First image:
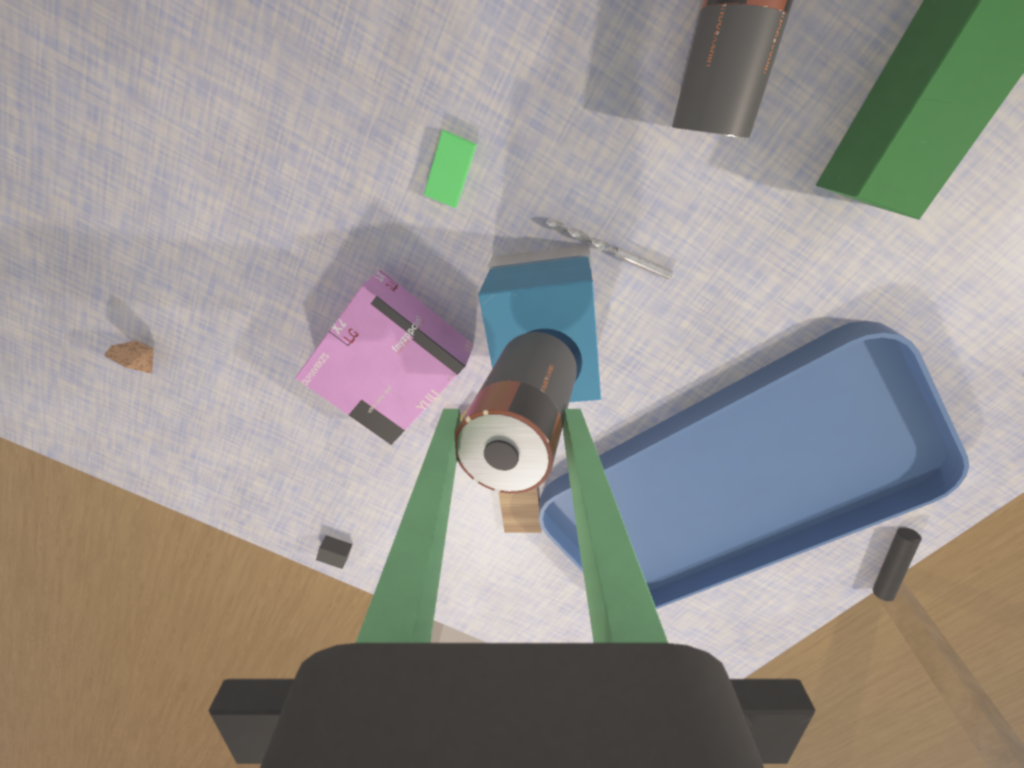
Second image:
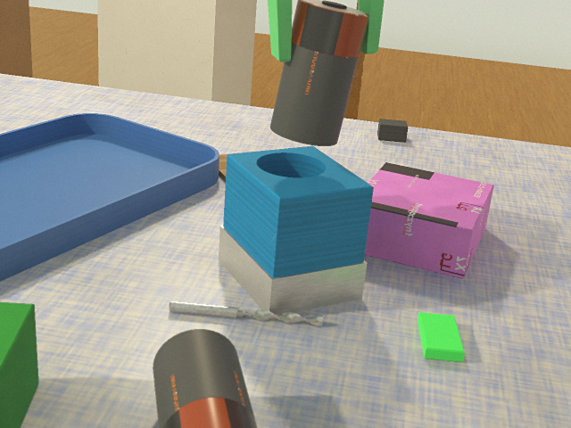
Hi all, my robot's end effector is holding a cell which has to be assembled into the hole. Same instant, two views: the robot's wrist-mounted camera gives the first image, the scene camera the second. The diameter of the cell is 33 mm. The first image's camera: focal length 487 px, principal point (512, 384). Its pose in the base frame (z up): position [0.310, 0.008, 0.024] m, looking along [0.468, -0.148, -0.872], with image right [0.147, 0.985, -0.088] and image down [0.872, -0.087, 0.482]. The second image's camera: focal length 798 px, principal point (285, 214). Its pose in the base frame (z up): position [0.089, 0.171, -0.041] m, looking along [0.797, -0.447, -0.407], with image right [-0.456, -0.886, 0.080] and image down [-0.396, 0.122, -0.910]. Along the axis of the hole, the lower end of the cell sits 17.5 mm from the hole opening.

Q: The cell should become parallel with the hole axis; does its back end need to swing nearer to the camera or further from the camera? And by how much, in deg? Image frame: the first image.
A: Nearer, 1 degree
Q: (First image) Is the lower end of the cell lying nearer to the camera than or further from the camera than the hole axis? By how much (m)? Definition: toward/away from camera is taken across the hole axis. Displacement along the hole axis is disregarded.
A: Nearer, 0.0062 m
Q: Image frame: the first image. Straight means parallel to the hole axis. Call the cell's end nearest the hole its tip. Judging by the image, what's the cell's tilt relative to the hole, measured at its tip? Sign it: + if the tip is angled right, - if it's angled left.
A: 8°
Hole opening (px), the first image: (544, 363)
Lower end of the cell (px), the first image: (537, 367)
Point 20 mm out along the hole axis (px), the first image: (543, 384)
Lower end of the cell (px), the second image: (303, 135)
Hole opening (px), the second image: (291, 164)
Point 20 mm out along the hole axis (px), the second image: (294, 125)
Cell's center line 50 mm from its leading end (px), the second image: (328, 30)
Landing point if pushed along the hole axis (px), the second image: (300, 169)
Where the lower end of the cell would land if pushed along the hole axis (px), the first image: (539, 350)
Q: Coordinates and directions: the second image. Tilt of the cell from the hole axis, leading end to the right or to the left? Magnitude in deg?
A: Left, 8 degrees
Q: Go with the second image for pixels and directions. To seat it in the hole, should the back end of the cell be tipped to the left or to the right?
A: left
